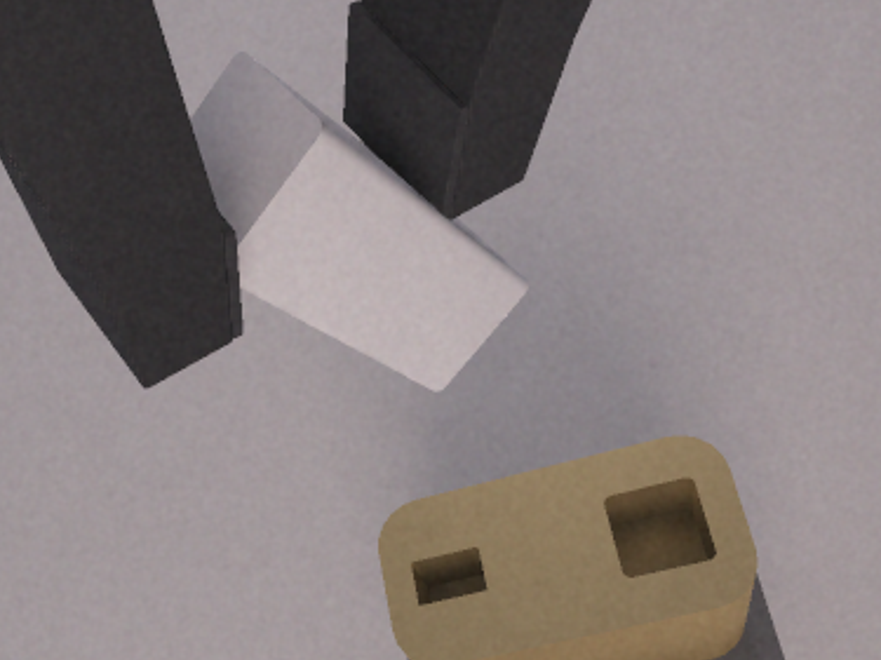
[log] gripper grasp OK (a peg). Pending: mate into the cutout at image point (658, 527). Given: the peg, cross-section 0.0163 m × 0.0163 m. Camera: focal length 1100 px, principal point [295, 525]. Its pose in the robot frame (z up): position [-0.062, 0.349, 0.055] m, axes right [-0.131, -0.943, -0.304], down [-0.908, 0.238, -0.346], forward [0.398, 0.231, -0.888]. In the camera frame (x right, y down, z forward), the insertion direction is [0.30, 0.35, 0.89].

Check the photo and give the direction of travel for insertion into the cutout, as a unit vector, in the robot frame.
[0.00, 0.00, -1.00]

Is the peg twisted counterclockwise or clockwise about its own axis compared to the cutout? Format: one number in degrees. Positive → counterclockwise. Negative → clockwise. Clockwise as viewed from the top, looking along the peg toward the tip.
27

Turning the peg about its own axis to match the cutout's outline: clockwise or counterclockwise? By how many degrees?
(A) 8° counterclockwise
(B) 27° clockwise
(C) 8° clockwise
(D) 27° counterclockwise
B

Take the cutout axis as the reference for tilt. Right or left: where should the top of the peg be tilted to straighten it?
right

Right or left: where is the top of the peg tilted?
left

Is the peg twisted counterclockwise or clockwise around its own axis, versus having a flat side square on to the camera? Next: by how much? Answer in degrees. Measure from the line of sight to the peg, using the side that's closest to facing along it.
8° clockwise

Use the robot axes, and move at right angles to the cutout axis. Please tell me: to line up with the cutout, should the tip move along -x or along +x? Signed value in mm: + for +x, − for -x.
-0.9

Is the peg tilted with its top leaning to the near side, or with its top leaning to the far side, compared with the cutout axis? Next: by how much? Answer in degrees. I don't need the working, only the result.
4° to the near side

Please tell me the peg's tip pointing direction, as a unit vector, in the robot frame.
[0.04, -0.37, -0.93]

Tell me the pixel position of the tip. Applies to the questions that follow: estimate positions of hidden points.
[444, 302]

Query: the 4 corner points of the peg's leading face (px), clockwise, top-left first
[450, 211], [533, 284], [437, 396], [364, 318]

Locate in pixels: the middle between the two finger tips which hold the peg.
[295, 223]

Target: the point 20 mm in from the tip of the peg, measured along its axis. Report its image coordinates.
[342, 235]

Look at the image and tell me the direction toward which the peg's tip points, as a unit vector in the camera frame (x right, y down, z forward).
[0.63, 0.19, 0.75]

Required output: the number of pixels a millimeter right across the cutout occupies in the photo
5.7

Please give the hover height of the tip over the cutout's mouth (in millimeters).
90.8

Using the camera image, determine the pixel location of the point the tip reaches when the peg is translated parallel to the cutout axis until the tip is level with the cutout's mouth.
[532, 552]

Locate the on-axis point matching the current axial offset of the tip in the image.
[649, 249]

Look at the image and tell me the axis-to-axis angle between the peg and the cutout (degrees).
22
